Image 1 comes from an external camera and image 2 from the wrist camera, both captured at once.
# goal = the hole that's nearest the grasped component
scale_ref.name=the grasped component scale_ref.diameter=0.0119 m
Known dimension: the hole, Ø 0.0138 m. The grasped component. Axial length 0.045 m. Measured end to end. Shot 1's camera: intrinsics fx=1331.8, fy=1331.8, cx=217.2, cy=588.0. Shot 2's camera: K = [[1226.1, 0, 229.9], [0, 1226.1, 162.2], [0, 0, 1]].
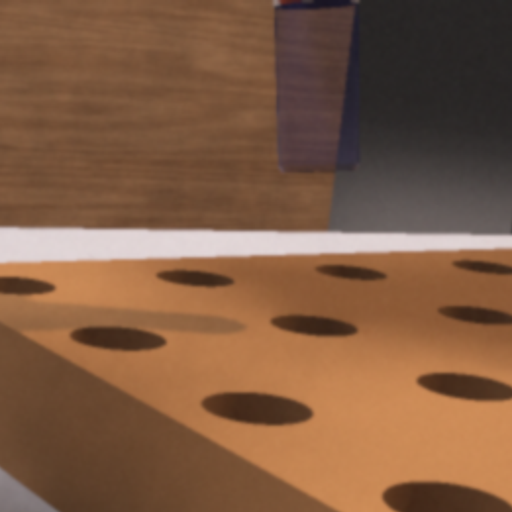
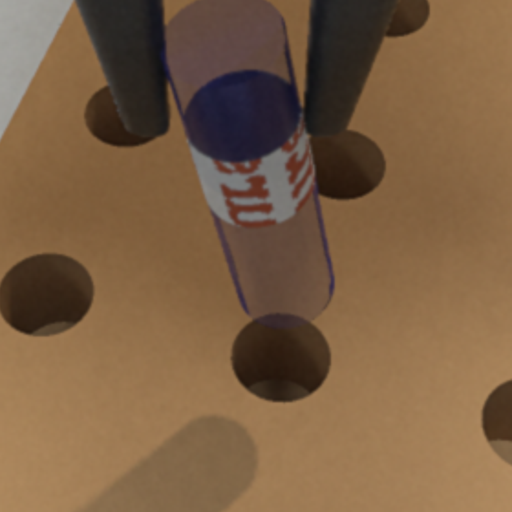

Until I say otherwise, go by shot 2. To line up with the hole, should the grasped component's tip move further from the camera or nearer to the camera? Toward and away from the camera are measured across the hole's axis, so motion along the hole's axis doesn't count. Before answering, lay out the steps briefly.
Shot 2: lower end at (286, 289), hole at (280, 356)
Shot 1: lower end at (318, 171), hole at (314, 325)
Let g be the gap along the axis, d the offset away from shot 2's camera, and s the offset to the right in shot 2
s ≈ 0.2 mm
In shot 2 it looks 8.1 mm out along the axis: 0.47 g + 0.88 d = 8.1
In shot 1 it looks 22.1 mm out along the axis: 0.98 g + 0.17 d - 0.14 s = 22.1
Solving: g = 23.1 mm, d = -3.1 mm
Final answer: further

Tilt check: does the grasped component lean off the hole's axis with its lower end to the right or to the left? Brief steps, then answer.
Lower end at (286, 289)
30 mm back along its center line: (248, 137)
If it were straight, that would be at (297, 135)
The difference has a component of 49.4 px to the left
At about 9.85 px/mm, that's 49.4 / 9.85 = 5.0 mm
Its tail end leans asin(5.0 / 30) = 10° that way, so its lower end points to the right
Final answer: right
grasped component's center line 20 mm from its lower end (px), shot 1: (316, 23)
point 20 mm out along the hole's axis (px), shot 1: (329, 192)
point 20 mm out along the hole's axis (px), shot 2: (286, 280)
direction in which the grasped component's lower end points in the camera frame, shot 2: [0.17, 0.60, 0.79]
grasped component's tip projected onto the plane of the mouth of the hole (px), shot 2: (280, 378)
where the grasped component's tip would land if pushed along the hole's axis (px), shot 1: (301, 327)

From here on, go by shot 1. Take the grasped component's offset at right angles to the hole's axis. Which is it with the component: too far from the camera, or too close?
Too close to the camera, 2.6 mm.

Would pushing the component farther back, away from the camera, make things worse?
No
